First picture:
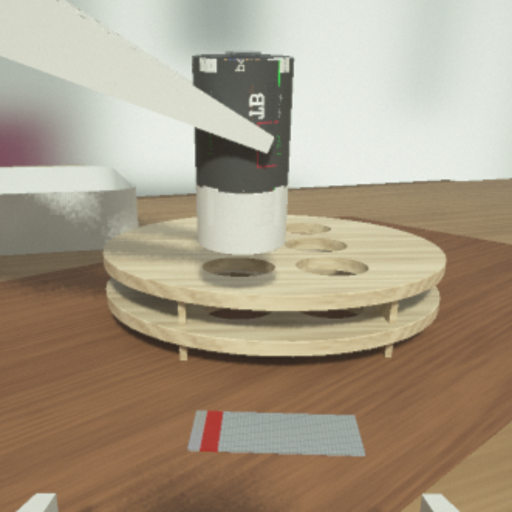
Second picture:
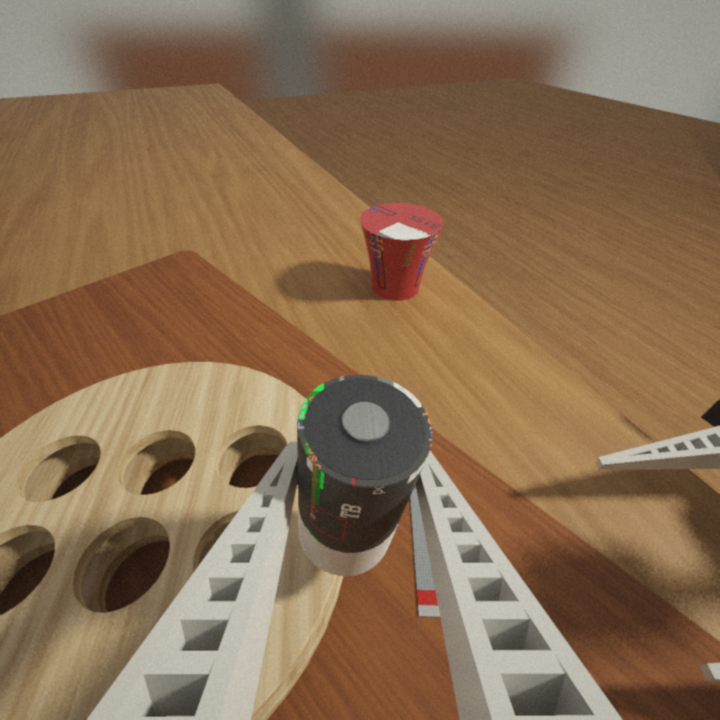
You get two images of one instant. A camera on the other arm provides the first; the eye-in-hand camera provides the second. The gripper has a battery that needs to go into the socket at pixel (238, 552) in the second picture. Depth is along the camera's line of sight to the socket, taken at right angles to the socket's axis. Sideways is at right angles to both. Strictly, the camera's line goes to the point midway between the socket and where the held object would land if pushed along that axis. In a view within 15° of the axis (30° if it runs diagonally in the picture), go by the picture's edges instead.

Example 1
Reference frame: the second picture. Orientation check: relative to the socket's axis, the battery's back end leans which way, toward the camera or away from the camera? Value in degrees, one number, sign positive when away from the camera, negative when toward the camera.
-2.4
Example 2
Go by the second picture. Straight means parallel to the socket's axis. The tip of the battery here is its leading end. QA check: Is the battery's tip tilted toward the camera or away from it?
The tip is tilted 2.4° away from the camera.
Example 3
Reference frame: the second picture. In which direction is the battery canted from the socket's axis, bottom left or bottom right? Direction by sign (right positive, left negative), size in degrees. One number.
-5.2
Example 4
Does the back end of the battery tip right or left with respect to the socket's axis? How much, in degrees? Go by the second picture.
Right, 5.2 degrees
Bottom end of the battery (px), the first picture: (241, 240)
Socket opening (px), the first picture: (238, 266)
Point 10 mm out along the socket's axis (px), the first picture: (238, 244)
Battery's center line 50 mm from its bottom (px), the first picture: (242, 93)
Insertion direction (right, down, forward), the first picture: [-0.01, 0.90, 0.43]
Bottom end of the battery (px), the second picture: (345, 525)
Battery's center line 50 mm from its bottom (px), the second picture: (360, 447)
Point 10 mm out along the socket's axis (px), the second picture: (232, 542)
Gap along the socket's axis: 21 mm
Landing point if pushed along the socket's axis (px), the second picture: (346, 547)
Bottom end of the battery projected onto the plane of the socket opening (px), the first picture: (241, 294)
